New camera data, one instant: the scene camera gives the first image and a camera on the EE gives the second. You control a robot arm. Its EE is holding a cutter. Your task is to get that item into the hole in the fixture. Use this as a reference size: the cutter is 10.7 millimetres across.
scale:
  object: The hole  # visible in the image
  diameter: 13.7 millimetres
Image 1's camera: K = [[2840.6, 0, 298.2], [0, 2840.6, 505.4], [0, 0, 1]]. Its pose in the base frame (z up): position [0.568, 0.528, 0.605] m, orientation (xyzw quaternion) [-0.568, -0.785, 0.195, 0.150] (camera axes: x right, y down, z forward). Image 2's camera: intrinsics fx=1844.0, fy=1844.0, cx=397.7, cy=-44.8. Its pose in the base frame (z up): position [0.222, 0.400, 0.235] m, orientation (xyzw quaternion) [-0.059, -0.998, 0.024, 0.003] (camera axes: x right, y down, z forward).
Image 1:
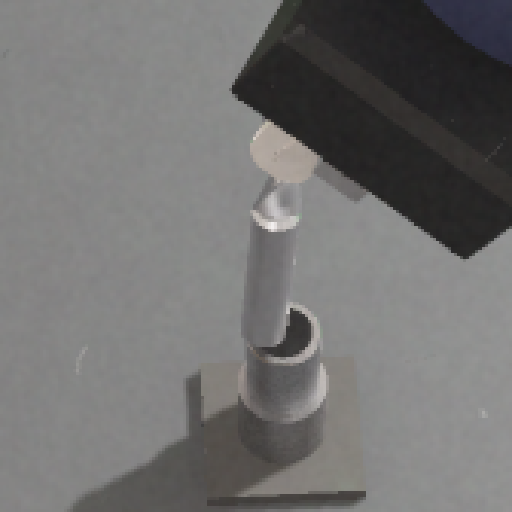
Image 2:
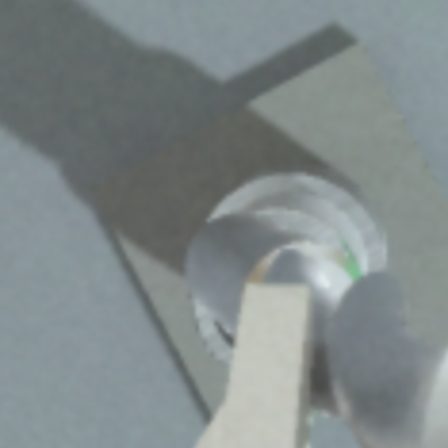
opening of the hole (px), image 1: (283, 332)
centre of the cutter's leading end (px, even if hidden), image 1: (262, 334)
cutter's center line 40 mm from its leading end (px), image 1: (276, 207)
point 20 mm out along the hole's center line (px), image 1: (284, 285)
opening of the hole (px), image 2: (277, 297)
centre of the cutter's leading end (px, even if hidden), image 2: (237, 265)
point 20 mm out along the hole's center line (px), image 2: (263, 327)
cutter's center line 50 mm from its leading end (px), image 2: (334, 328)
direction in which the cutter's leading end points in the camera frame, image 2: [-0.23, 0.07, 0.97]
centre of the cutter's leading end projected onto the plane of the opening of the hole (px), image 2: (238, 262)
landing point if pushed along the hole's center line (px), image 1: (262, 339)
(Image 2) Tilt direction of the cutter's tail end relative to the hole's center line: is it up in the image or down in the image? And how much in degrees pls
up, 1°
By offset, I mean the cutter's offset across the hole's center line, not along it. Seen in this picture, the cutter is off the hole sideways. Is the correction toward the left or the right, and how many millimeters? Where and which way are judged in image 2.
Toward the right, 4 mm
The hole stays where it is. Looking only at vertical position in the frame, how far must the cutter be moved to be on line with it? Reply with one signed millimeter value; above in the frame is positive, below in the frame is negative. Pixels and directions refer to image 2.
-3 mm
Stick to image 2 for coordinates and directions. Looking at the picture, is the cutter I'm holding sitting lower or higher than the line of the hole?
higher
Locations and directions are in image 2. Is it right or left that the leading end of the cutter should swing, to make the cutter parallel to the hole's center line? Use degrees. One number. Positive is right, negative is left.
13
